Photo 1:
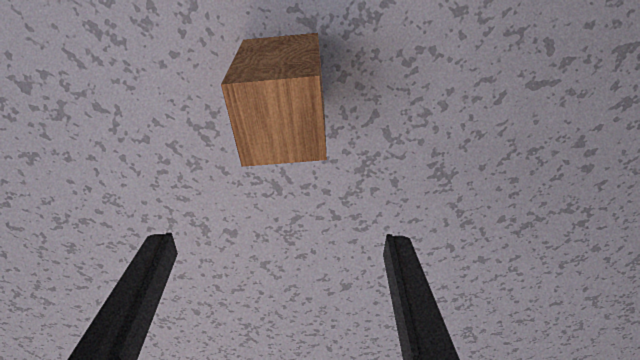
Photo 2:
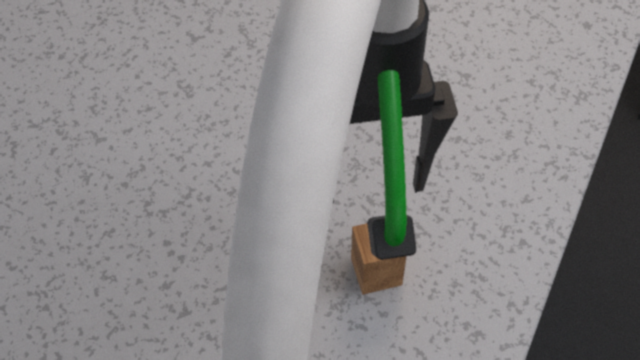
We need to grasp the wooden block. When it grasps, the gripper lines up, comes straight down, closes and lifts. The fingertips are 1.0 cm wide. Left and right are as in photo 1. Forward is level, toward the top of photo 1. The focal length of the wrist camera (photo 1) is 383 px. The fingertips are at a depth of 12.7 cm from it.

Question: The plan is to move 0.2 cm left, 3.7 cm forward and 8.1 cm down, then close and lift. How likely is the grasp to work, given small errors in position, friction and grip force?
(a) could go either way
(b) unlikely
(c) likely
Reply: a

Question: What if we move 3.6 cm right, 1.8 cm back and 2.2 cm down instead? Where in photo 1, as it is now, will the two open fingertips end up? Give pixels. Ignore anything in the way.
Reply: (289, 234) and (458, 235)

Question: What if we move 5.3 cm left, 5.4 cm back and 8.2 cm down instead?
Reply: (146, 206) and (265, 207)

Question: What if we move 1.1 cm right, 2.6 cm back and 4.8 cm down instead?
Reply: (241, 207) and (387, 208)

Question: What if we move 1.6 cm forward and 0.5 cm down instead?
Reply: (170, 195) and (388, 197)

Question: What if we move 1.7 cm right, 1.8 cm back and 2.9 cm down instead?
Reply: (245, 222) and (409, 224)

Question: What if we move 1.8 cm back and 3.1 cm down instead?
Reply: (206, 218) and (369, 220)

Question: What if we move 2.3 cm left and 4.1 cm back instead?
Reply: (139, 316) and (316, 316)

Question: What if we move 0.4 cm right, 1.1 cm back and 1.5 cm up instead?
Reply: (180, 300) and (398, 301)
